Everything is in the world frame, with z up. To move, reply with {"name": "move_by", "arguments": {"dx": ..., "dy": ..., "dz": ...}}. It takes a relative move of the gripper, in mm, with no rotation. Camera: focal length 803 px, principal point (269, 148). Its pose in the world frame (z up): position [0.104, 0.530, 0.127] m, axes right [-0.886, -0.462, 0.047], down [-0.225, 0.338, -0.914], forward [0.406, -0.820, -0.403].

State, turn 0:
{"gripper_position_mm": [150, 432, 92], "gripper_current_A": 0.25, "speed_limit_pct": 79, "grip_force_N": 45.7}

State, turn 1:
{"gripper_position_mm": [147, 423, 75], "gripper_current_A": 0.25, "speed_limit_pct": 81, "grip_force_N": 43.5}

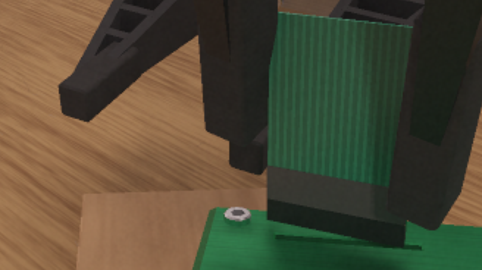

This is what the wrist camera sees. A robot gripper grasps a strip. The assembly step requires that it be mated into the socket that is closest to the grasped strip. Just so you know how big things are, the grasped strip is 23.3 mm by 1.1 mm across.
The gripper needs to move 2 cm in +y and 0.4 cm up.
{"name": "move_by", "arguments": {"dx": 0, "dy": 20, "dz": 4}}
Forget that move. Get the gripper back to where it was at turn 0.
{"name": "move_by", "arguments": {"dx": 3, "dy": 9, "dz": 17}}
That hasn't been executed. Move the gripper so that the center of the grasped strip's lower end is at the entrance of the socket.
{"name": "move_by", "arguments": {"dx": -2, "dy": -1, "dz": -1}}
